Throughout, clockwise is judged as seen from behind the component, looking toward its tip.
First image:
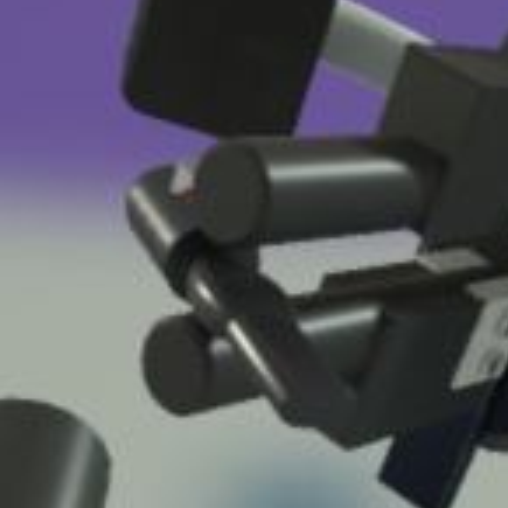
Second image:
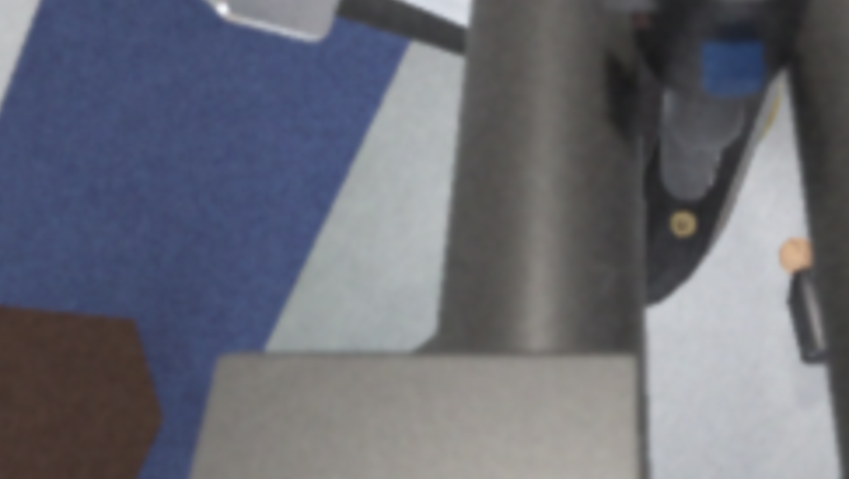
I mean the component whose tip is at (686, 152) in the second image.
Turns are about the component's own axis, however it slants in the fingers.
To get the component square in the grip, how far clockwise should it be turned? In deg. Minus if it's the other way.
1
